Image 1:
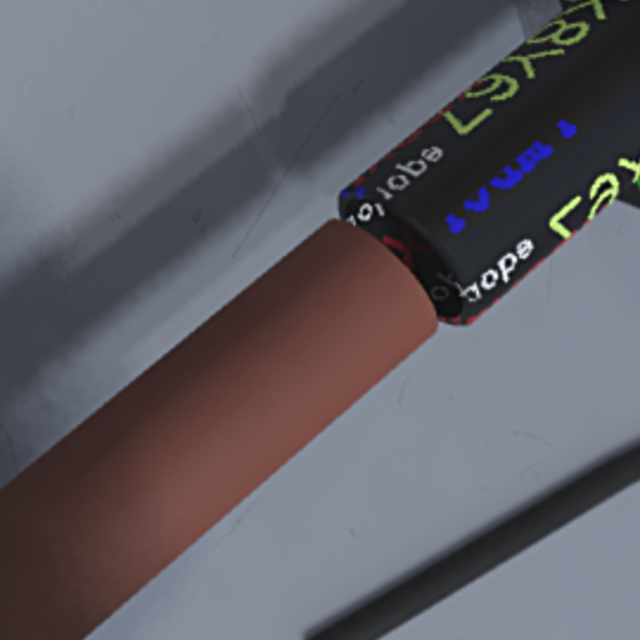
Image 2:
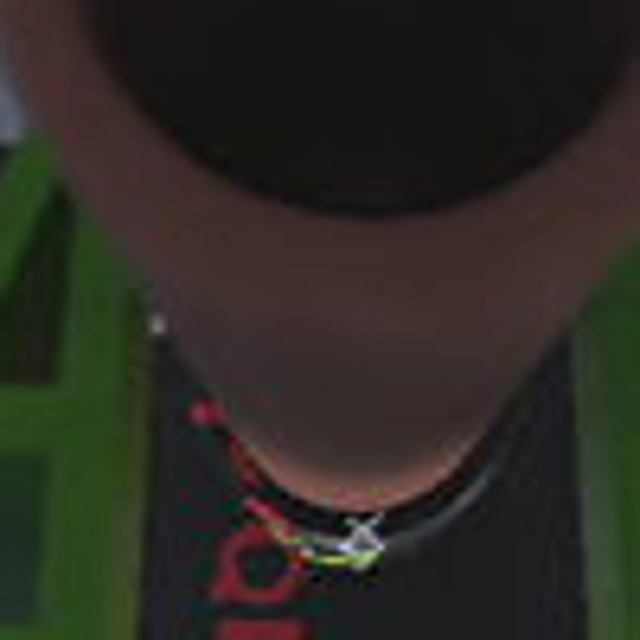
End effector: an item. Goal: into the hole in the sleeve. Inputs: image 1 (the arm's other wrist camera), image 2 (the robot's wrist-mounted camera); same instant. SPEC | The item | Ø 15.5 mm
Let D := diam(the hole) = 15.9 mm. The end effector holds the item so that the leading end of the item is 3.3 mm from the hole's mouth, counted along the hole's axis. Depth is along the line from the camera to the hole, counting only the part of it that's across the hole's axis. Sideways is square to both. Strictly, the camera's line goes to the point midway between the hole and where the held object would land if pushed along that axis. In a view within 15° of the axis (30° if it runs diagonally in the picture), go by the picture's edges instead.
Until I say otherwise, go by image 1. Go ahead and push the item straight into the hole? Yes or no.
Yes. It's lined up and straight, so guide it straight in.
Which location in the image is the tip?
(378, 276)
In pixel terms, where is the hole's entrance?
(400, 258)
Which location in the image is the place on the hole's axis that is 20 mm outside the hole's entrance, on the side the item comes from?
(262, 374)
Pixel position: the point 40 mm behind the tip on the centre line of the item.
(89, 521)
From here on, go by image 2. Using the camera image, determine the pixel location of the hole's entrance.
(358, 341)
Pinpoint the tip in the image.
(358, 335)
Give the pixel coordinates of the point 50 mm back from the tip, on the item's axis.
(361, 227)
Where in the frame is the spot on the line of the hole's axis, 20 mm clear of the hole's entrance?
(357, 305)
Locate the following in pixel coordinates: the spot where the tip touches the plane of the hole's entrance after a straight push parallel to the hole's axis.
(358, 341)
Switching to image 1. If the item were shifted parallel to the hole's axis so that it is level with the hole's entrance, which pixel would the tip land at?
(400, 257)
